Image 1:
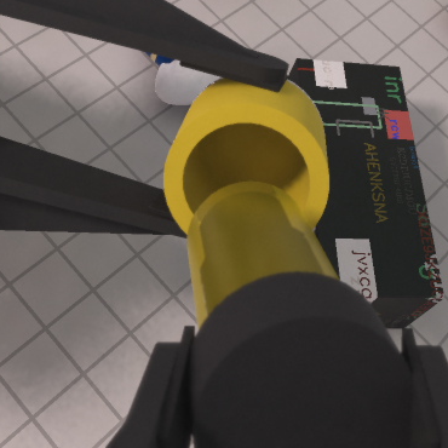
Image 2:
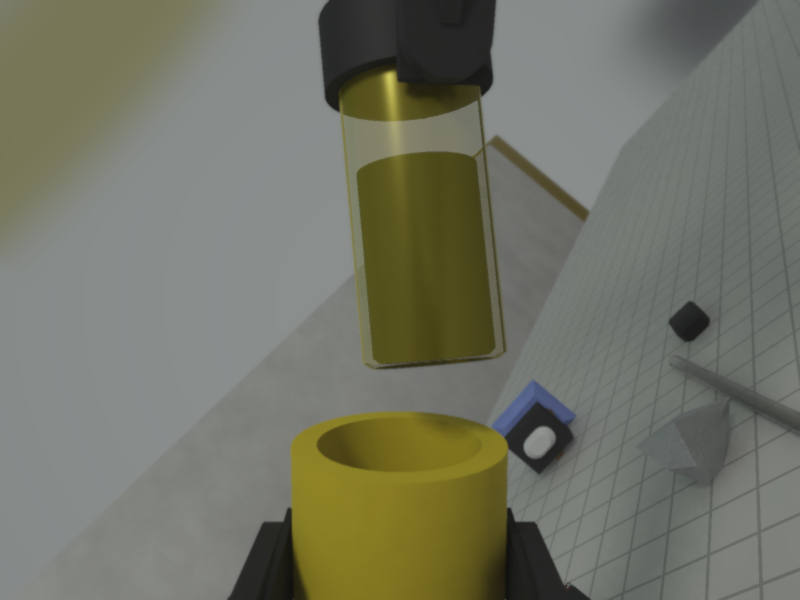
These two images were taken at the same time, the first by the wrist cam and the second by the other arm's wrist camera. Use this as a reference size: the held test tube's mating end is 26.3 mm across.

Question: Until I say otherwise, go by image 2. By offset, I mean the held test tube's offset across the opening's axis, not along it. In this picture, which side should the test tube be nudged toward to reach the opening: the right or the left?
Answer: It should be nudged toward the left.
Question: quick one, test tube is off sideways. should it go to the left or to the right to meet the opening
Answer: to the left
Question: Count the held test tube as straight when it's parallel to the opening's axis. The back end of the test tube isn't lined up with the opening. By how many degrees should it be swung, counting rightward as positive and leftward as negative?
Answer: +6°
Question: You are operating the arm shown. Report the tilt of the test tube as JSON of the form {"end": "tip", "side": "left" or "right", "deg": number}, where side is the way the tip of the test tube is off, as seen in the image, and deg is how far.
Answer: {"end": "tip", "side": "right", "deg": 6}
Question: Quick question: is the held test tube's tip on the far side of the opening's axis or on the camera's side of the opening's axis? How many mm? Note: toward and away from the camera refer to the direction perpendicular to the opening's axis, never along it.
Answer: Far side, 2.9 mm
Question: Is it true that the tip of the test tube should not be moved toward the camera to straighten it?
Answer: Yes
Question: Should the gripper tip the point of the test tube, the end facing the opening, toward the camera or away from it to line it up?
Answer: Away from it
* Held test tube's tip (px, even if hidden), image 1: [247, 237]
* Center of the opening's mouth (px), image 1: [246, 183]
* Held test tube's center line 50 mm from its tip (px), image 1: [288, 364]
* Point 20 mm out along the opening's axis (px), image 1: [239, 220]
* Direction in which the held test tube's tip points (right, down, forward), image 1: [-0.16, -0.20, 0.97]
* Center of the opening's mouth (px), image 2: [399, 441]
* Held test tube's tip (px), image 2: [435, 363]
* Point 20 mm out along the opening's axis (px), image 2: [399, 331]
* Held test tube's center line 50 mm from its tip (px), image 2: [409, 95]
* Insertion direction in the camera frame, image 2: [0.00, 0.99, 0.11]
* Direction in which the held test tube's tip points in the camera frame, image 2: [0.09, 0.99, -0.06]
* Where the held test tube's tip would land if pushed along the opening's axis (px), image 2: [434, 436]
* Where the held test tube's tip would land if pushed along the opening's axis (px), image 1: [251, 211]
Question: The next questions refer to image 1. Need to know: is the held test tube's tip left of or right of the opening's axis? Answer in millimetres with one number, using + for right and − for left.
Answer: 2.2
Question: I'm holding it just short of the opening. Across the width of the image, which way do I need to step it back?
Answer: To the left.
